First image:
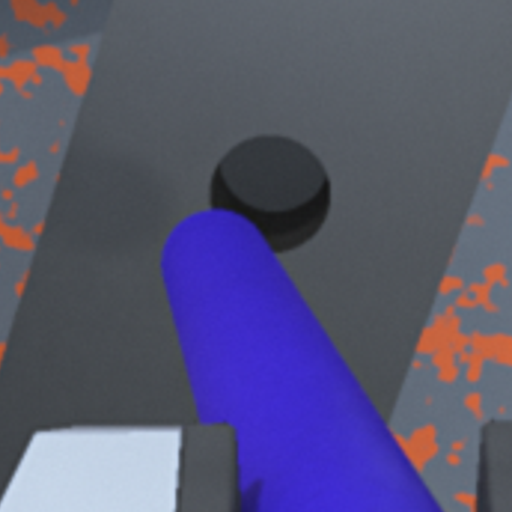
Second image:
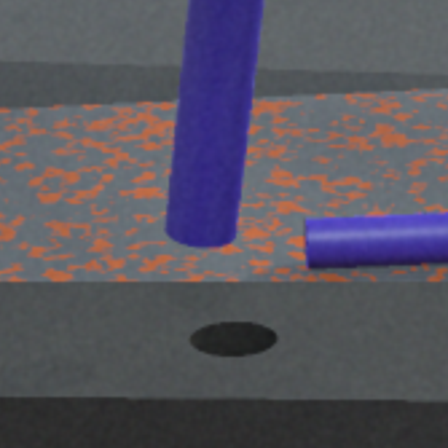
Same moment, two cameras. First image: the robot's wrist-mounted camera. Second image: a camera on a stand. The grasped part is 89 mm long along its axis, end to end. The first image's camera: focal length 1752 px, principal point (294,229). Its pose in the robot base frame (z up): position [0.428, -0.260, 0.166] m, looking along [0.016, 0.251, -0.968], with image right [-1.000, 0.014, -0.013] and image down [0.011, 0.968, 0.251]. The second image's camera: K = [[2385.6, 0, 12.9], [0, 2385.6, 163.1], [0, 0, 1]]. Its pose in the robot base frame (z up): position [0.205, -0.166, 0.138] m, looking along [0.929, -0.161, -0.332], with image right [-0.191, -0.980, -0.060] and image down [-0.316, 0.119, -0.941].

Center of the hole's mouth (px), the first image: (270,194)
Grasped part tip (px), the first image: (215,263)
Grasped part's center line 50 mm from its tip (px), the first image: (301,457)
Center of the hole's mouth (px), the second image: (233,338)
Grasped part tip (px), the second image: (200,231)
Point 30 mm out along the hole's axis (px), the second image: (225,71)
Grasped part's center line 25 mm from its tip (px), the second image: (224,14)
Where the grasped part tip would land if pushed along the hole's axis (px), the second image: (203,328)
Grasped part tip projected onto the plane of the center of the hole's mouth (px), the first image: (223,224)

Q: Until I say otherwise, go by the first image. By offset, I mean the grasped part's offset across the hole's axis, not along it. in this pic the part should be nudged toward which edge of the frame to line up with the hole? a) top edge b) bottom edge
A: a

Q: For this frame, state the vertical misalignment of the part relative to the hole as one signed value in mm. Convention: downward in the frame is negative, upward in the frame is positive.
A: -2.3 mm

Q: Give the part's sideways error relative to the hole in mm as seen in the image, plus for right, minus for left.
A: -3.6 mm

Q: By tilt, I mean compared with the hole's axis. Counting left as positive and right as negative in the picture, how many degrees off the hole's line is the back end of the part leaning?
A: -8°

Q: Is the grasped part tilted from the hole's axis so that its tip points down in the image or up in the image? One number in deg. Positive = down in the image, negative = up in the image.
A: 6

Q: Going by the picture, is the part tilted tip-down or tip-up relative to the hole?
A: tip-down
